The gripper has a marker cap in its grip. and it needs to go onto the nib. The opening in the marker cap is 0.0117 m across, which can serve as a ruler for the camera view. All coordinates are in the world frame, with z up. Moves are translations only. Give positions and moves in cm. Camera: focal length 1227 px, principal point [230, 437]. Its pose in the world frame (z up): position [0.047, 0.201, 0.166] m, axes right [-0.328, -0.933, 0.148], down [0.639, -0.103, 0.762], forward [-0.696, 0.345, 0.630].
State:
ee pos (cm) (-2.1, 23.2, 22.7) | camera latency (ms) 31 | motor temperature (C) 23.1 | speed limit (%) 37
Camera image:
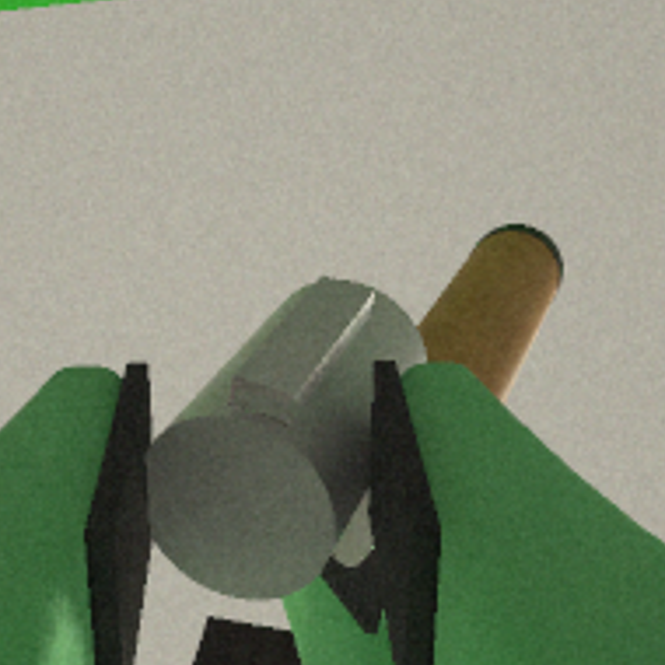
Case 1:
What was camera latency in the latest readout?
31 ms
